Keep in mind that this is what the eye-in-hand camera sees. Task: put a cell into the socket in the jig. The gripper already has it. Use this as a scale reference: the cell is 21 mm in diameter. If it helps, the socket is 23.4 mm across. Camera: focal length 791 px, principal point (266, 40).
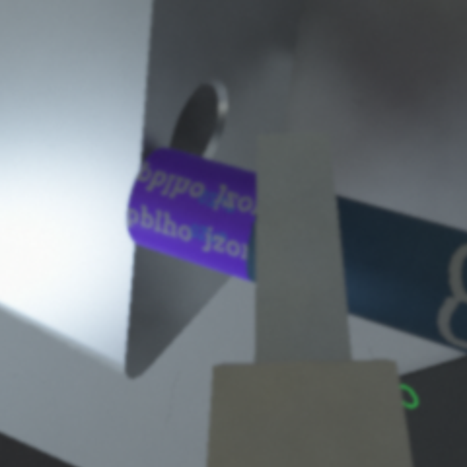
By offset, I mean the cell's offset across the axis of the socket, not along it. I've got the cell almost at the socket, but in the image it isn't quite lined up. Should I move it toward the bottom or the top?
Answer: top
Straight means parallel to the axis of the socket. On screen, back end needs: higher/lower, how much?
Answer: Lower, 5.2°
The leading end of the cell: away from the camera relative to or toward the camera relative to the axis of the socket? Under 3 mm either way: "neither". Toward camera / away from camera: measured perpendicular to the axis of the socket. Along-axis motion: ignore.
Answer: toward
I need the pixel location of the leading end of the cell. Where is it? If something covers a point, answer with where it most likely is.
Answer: (151, 194)
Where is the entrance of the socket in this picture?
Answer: (199, 132)
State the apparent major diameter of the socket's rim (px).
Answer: 100
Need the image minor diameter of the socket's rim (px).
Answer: 41
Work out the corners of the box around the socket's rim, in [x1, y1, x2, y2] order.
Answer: [171, 85, 224, 180]
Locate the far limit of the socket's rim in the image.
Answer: (216, 141)
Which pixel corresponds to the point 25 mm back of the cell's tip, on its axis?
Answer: (258, 227)
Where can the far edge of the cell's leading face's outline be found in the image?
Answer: (171, 200)
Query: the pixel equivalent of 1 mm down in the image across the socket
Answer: 4.3
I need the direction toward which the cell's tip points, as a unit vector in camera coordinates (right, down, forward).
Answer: [-0.91, -0.19, 0.35]
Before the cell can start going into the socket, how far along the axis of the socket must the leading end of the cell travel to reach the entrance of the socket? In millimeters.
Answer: 1.9 mm
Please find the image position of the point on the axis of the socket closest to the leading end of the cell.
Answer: (206, 135)
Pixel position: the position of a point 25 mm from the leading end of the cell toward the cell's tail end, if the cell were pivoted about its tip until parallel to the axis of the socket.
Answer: (254, 238)
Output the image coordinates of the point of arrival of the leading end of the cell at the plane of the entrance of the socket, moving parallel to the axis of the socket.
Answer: (143, 191)
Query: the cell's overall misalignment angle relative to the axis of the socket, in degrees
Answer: 5.2
